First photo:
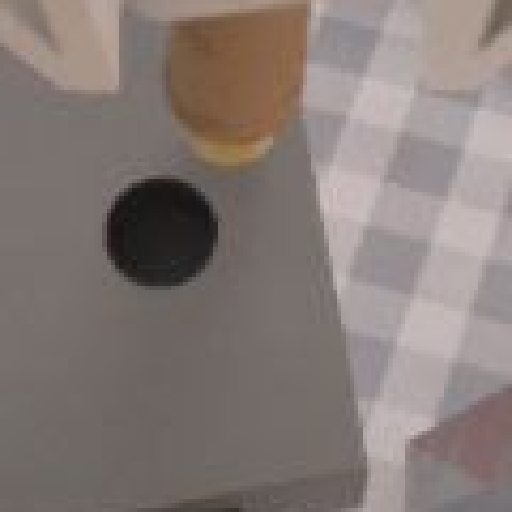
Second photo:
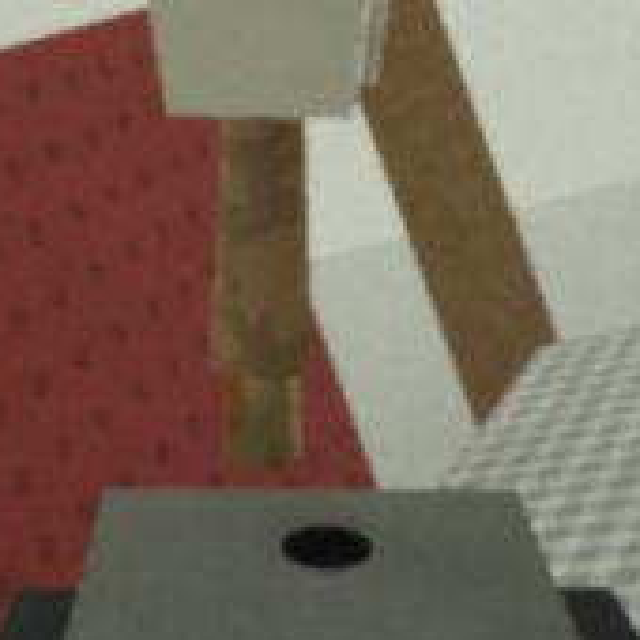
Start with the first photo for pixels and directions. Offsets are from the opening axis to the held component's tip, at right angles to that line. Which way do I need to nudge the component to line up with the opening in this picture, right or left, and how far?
Left, 5.5 mm
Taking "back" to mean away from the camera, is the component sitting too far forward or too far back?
too far back
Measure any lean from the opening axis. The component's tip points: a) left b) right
a
